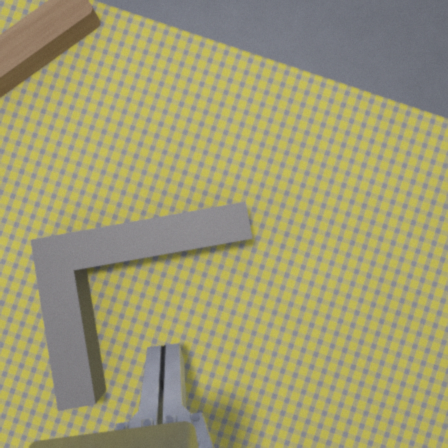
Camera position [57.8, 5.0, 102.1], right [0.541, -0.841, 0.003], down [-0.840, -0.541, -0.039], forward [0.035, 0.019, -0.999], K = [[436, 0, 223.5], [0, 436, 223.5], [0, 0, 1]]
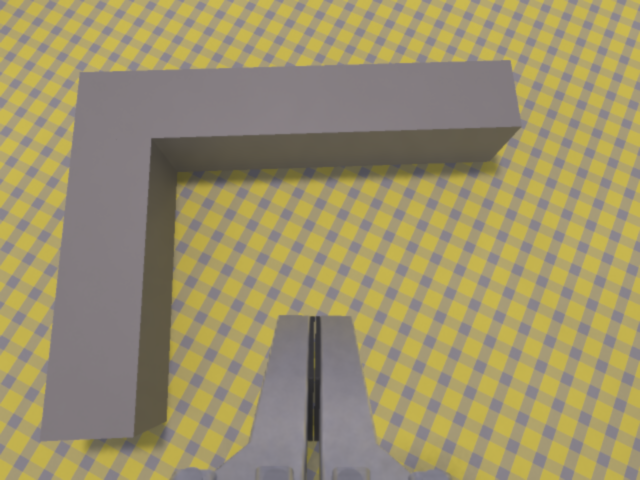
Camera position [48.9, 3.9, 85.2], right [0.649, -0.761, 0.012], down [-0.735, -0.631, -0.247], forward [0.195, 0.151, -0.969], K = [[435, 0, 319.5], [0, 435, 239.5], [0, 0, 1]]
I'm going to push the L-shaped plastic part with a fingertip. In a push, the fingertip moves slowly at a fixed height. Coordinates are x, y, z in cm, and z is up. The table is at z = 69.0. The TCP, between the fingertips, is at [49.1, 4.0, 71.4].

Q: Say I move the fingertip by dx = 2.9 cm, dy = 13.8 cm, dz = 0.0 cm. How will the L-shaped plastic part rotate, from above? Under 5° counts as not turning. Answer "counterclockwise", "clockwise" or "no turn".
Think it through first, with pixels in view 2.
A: The push goes from [314, 344] to [82, 33].
In view 2, it goes mostly up.
The center of mass is at [236, 178]. Projected to the push's height, it's at [231, 167].
The push's line passes left of the center of mass.
Pushing up, left of the center of mass, turns it clockwise.
Answer: clockwise

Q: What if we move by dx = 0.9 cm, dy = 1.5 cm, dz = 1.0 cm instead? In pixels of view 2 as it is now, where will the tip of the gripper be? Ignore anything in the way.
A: [297, 287]
